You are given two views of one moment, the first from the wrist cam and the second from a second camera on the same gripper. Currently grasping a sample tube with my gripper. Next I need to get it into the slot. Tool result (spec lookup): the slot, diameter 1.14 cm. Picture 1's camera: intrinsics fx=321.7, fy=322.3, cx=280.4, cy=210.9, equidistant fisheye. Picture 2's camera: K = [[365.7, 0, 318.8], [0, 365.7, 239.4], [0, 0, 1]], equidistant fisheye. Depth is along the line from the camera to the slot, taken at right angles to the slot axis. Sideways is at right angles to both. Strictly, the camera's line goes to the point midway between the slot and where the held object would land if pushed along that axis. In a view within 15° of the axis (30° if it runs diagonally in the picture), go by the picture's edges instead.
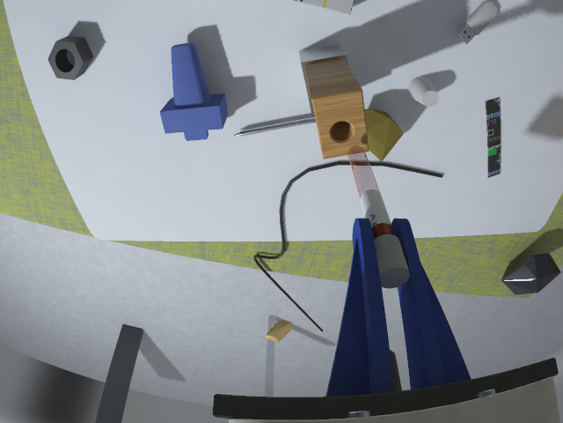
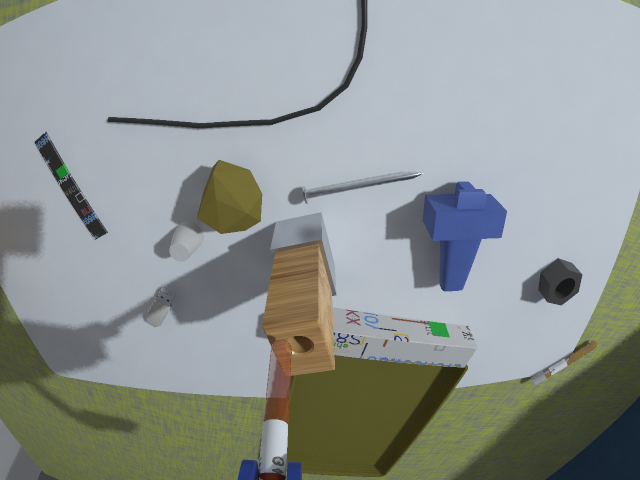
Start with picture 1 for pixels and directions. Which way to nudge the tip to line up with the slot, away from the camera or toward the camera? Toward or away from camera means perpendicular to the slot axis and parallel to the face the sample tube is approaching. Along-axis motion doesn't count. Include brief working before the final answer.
Picture 1: tip at [355, 150], slot at [342, 131]
Picture 2: tip at [282, 342], slot at [299, 346]
Let g be the gap along the axis, d the offset away from picture 1's camera, and s the offset to the right in picture 1
s ≈ 3.5 mm
In picture 1 it looks 10.8 mm out along the axis: 0.48 g + 0.88 d - 0.02 s = 10.8
In picture 2 it looks -1.2 mm out along the axis: 0.73 g - 0.61 d + 0.3 s = -1.2
Solving: g = 5.0 mm, d = 9.6 mm
Answer: toward
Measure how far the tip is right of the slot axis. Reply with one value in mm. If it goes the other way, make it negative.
3.5
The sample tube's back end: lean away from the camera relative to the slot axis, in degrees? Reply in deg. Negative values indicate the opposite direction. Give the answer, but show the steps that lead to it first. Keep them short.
If it were straight, the sample tube would be seen about 32° from end-on
It's seen about 30° from end-on
Its back end leans 32 - 30 = 2° toward the camera, so its tip points away from the camera
Answer: -2
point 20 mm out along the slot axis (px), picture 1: [348, 152]
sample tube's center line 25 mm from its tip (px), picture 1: [364, 177]
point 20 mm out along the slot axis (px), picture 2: [297, 381]
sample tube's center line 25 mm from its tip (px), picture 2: [278, 390]
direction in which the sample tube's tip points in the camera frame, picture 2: [-0.01, -0.54, 0.84]
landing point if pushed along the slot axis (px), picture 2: [282, 333]
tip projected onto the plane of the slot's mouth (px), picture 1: [353, 145]
